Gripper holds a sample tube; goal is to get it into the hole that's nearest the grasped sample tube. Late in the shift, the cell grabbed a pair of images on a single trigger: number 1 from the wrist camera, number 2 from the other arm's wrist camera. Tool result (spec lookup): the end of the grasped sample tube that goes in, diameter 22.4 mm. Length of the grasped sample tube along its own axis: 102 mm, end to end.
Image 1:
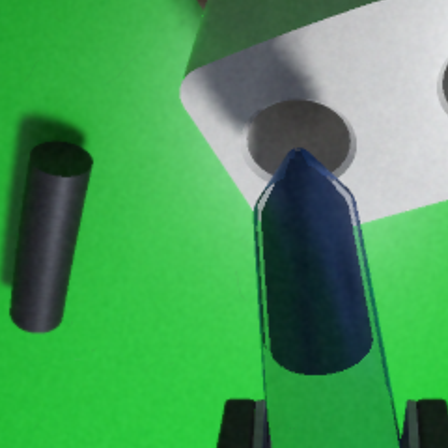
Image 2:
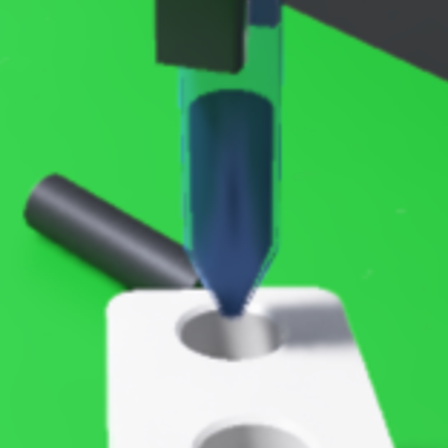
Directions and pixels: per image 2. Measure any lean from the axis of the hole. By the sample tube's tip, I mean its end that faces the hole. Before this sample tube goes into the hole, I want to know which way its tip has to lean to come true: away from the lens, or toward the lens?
Toward the lens
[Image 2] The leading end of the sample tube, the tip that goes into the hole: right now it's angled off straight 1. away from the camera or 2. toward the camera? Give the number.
1
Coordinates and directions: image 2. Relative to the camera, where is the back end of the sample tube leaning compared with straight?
Toward the camera
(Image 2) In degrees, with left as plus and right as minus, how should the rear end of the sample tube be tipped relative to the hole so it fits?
-2°
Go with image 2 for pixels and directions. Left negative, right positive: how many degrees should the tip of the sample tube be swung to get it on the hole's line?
-2°
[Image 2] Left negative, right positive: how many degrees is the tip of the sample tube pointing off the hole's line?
2°
